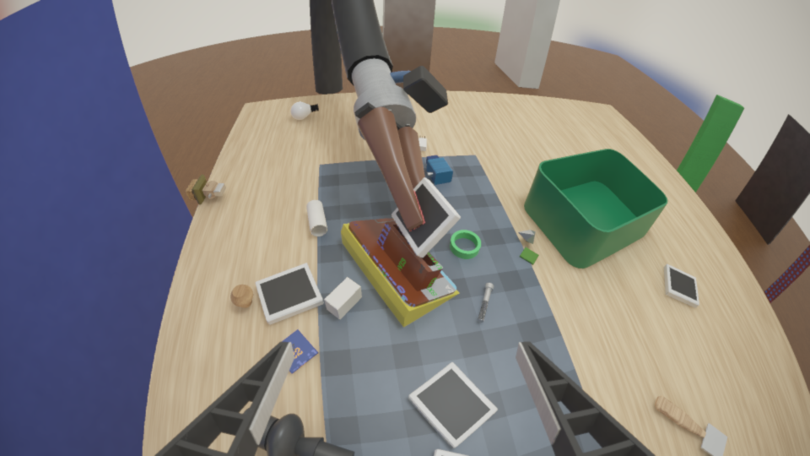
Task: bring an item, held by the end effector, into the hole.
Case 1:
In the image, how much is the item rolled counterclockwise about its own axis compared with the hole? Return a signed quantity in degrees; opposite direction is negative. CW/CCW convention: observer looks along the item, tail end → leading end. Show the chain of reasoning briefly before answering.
Across its leading end, its midline runs from (393, 216) to (418, 256)
Matched to the hole, that would run from (390, 215) to (422, 257)
So it's rolled about 12° clockwise
Answer: -12
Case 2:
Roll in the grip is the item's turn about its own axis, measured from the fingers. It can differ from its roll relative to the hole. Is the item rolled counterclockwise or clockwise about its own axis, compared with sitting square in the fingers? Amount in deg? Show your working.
Across its leading end, its midline runs from (393, 216) to (418, 256)
Square in the fingers, that would run from (390, 215) to (422, 257)
So it's rolled about 12° clockwise
Answer: clockwise, 12°
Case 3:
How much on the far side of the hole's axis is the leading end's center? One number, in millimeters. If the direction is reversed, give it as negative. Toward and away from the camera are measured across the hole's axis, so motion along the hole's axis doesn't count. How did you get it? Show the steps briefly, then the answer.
Leading end at (405, 235), hole at (413, 244)
Gap along the axis ≈ 6.0 mm
Pushed straight in, it lands at (403, 240)
Its miss has a component of 1.8 px closer to the camera
Scale that way ≈ 0.6 px/mm
Offset = 1.8 / 0.6 = 3.0 mm
Answer: -3.0
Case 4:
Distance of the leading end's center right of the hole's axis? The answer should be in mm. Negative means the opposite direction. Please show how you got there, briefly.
Leading end at (405, 235), hole at (413, 244)
Gap along the axis ≈ 6.0 mm
Pushed straight in, it lands at (403, 240)
Its miss has a component of 11.0 px left
Scale that way ≈ 1.12 px/mm
Offset = 11.0 / 1.12 = 9.8 mm
Answer: -9.8
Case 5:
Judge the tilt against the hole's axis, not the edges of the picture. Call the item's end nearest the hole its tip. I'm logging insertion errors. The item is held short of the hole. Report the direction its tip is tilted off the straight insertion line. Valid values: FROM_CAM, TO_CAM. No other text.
TO_CAM
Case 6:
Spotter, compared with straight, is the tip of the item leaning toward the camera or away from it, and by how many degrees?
Toward the camera, 14°
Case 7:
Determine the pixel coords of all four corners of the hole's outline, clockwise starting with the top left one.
(392, 224), (399, 223), (436, 264), (429, 266)
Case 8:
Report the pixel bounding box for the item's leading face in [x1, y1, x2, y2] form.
[391, 215, 421, 257]
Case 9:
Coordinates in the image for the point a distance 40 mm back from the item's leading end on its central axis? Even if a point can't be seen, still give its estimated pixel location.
(436, 202)
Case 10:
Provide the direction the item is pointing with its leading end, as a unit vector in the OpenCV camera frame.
[-0.65, 0.71, 0.27]
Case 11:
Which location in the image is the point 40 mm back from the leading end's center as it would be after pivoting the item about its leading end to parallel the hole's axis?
(424, 198)
